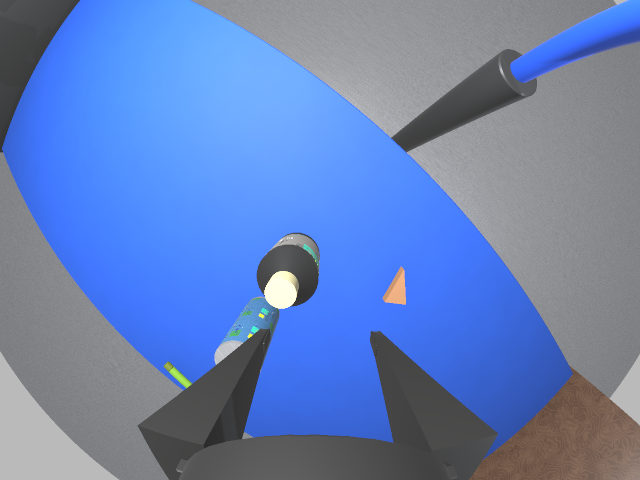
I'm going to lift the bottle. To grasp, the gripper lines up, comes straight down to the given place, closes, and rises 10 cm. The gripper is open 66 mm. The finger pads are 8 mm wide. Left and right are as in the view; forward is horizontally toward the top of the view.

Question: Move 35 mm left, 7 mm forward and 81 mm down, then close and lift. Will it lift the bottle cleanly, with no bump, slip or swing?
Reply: Yes.

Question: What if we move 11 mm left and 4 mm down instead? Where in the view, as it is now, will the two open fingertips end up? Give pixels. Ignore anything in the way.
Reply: (255, 329) and (352, 333)

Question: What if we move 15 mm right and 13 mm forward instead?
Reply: (291, 317) and (393, 317)

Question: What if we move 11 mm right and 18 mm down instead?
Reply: (289, 322) and (380, 323)

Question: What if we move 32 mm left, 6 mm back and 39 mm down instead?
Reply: (241, 314) and (321, 318)

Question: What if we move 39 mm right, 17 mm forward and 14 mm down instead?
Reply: (329, 302) and (421, 301)

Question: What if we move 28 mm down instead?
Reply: (277, 315) and (364, 317)

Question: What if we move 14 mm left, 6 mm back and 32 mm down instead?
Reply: (260, 319) and (345, 322)
